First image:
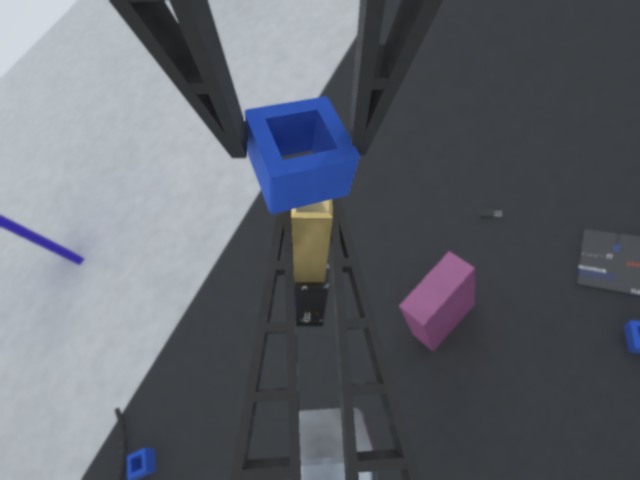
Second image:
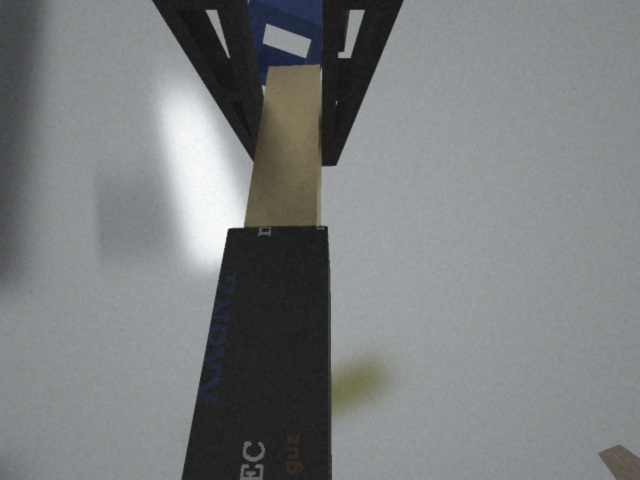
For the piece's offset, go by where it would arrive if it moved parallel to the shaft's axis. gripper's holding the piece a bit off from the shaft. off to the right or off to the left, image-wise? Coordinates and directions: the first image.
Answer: to the left
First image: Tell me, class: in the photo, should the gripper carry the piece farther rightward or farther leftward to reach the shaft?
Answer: It should carry it farther rightward.
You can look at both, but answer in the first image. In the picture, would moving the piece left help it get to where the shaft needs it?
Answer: No
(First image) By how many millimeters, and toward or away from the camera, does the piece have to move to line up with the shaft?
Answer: 0.9 mm away from the camera.
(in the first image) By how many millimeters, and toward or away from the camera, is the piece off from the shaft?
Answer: 0.9 mm toward the camera.
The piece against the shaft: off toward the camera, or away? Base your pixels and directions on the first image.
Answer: toward the camera
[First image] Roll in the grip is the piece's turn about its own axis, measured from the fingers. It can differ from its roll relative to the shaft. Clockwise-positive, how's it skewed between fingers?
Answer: -20°
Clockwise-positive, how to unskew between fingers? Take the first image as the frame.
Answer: +20°
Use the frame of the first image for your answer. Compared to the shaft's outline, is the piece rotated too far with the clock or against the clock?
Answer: against
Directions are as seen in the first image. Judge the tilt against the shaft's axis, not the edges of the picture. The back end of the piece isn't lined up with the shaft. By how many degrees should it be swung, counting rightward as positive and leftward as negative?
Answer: -4°
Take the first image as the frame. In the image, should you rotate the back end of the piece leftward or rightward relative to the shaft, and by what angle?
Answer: Leftward, 4°
